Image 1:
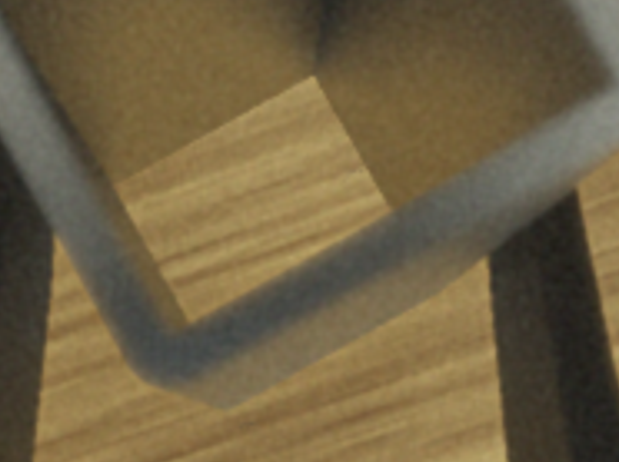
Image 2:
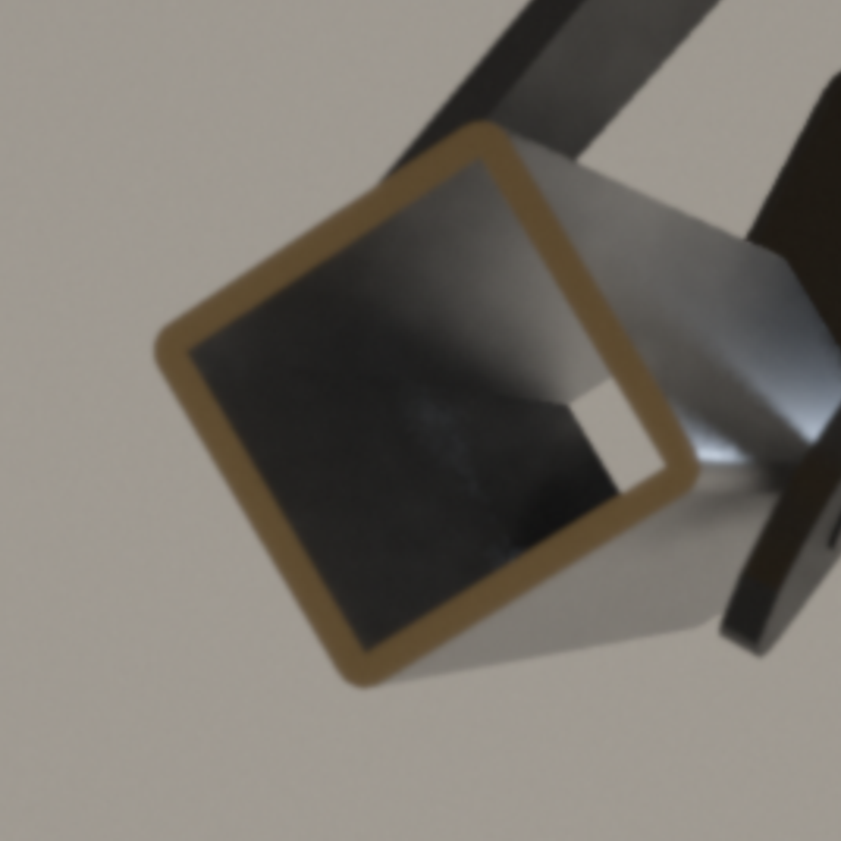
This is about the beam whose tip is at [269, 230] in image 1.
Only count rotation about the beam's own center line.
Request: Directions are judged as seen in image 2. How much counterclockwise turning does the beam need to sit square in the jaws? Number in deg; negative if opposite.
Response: 30
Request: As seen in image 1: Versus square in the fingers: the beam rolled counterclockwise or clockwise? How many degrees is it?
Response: Counterclockwise, 30°
